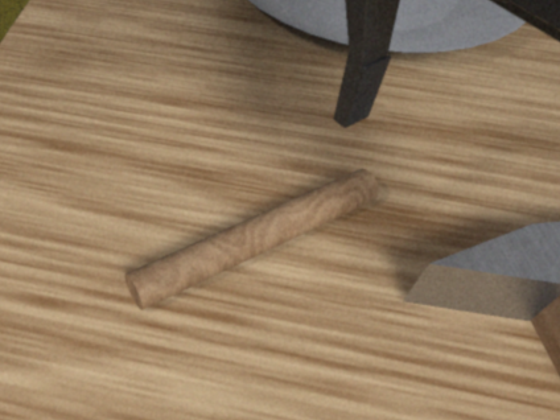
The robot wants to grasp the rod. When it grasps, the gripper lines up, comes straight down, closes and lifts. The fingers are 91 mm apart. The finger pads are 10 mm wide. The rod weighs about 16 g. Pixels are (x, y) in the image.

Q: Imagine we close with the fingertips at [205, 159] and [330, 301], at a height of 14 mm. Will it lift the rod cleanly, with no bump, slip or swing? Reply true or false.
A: false
